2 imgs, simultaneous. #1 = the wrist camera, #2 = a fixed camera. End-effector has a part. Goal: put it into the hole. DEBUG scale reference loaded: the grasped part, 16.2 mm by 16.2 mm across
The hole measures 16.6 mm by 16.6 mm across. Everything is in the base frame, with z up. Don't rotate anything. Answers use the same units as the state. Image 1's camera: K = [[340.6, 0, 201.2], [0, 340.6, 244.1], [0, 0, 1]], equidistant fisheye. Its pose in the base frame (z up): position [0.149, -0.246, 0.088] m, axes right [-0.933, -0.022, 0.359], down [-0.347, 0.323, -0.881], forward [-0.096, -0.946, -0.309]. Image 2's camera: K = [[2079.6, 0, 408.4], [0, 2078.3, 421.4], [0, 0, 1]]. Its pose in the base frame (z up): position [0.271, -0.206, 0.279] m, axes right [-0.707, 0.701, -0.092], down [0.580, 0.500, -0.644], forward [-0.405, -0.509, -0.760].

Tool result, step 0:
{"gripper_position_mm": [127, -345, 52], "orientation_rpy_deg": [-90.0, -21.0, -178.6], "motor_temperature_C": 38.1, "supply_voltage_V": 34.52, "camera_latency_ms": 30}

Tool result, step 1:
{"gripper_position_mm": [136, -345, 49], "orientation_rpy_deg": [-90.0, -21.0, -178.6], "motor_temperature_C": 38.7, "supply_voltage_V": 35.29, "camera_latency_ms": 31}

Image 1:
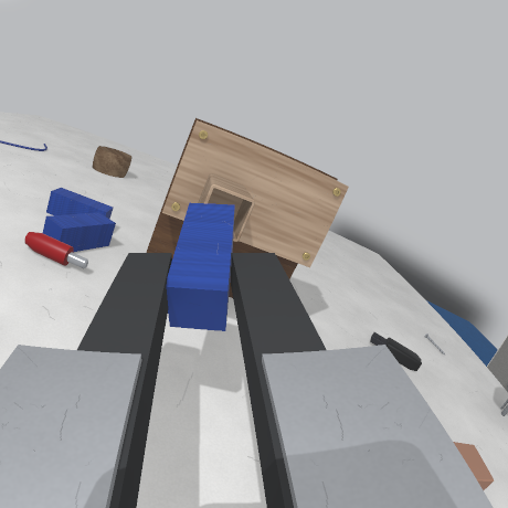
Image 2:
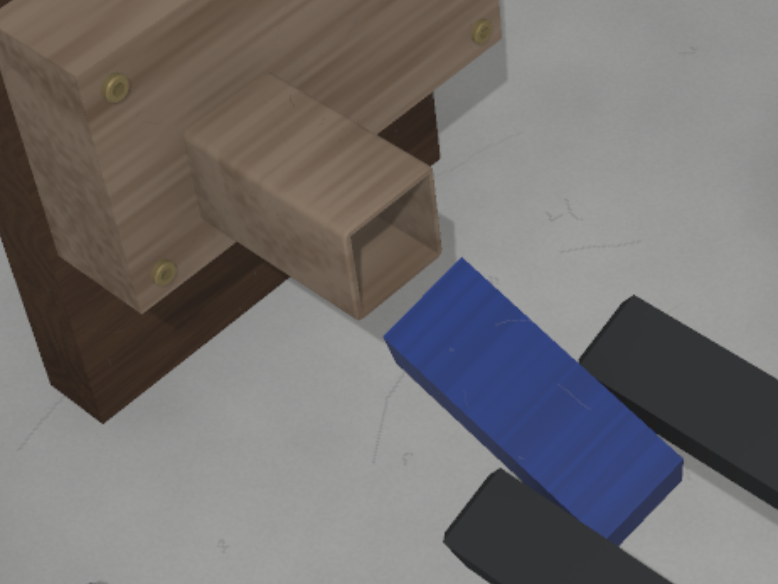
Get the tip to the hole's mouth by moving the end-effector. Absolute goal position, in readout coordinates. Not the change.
[131, -357, 51]
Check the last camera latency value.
31 ms
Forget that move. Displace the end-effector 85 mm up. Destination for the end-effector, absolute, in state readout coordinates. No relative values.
[136, -345, 134]
